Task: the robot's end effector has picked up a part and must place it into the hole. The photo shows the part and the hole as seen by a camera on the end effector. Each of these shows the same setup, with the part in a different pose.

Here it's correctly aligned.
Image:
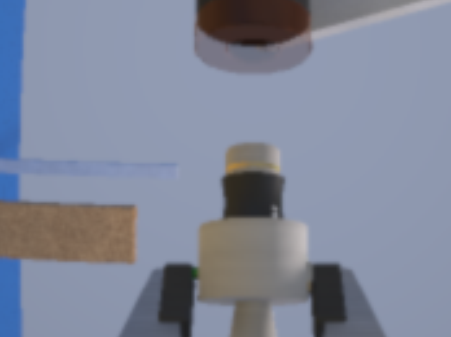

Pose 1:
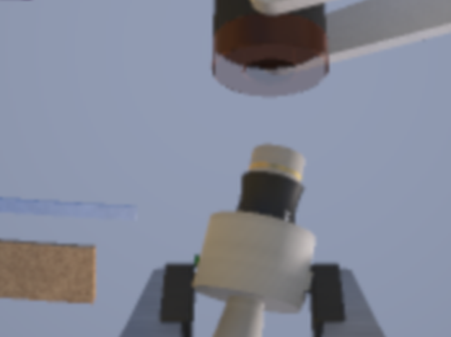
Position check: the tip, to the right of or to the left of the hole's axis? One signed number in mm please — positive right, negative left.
1.5
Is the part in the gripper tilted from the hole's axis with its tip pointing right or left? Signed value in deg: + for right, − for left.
13
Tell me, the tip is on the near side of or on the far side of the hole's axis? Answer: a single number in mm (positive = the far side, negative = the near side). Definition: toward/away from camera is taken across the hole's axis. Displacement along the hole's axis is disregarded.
0.0
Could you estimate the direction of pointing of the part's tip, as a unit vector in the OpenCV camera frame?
[0.21, -0.85, 0.47]

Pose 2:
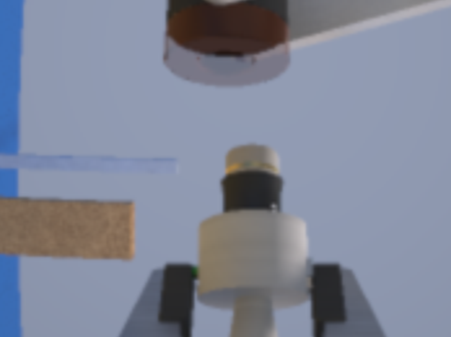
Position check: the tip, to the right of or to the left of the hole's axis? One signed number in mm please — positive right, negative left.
5.4
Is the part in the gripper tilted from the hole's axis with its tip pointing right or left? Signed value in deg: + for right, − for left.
0
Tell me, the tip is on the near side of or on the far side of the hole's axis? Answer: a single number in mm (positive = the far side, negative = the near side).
10.8
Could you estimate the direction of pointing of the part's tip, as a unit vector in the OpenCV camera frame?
[-0.01, -0.83, 0.56]

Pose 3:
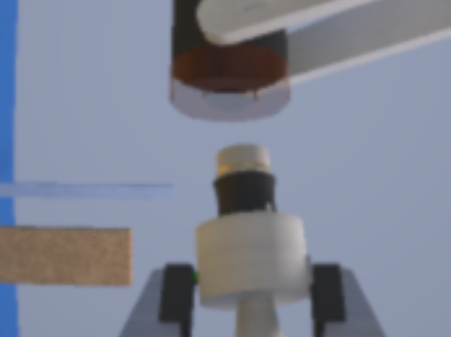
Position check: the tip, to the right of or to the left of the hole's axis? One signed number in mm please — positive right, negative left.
2.4
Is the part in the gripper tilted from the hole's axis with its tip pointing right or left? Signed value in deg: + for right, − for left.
-4
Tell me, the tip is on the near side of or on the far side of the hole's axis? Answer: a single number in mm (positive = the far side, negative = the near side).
1.3
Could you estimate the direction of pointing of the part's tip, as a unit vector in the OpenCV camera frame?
[-0.09, -0.85, 0.52]

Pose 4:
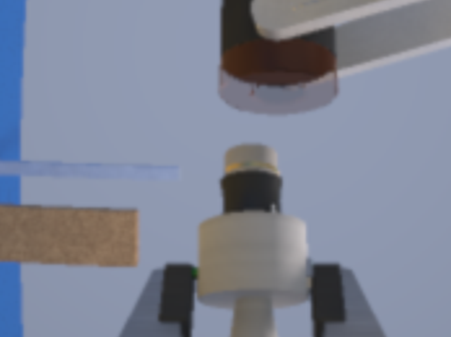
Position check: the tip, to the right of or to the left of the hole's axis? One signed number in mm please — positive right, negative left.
-6.1
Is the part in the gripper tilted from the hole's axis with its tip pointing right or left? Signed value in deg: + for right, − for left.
-1
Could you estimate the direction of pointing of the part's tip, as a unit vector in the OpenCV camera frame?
[-0.02, -0.85, 0.53]

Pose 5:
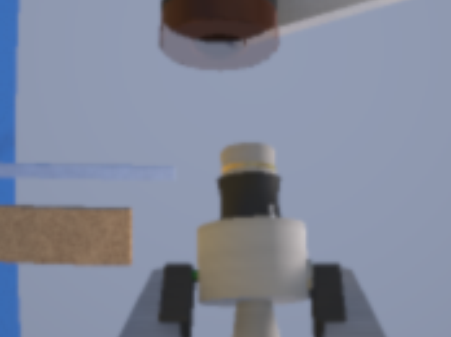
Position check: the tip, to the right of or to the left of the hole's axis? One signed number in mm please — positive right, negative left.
6.0
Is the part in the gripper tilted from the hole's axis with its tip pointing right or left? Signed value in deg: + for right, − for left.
-2
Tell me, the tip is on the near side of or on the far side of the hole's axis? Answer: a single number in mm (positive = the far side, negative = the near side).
1.7
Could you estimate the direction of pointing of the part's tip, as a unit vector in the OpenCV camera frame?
[-0.04, -0.90, 0.44]

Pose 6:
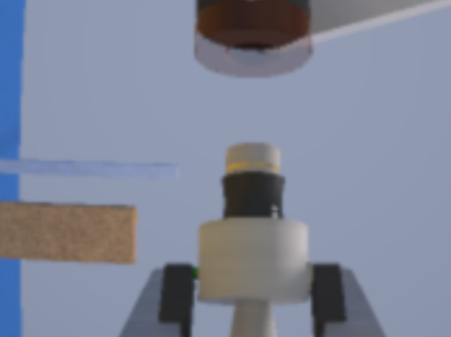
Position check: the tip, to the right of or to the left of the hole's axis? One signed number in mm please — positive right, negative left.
0.0
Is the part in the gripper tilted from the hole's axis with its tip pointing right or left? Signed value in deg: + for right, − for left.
0
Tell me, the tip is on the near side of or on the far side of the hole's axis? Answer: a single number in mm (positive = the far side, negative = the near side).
0.1
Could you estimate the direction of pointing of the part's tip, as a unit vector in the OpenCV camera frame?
[0.00, -0.90, 0.43]

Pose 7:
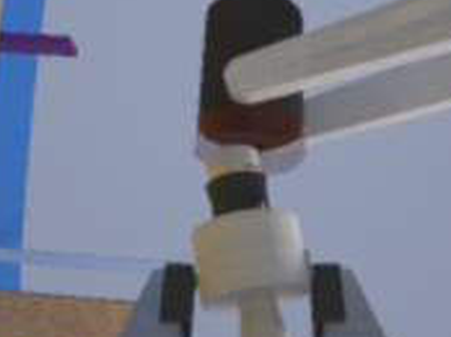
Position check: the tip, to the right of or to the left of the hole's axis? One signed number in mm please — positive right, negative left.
-4.0
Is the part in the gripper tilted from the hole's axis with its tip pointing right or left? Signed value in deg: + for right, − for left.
-11
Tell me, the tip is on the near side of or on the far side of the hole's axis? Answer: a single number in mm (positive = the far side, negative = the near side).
-16.0
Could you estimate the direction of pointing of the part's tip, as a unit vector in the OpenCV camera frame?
[-0.17, -0.82, 0.55]
